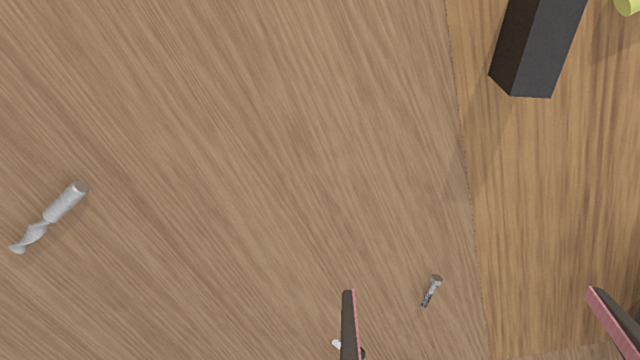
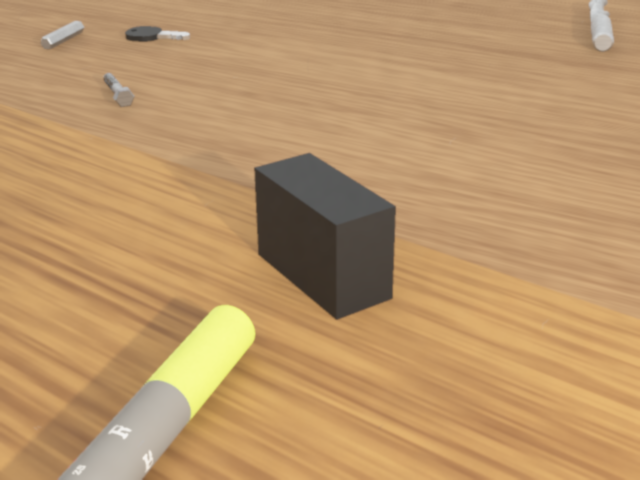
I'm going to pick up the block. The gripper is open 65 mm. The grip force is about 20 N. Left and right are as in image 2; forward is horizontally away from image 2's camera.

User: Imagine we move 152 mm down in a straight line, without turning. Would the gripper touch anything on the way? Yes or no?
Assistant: No
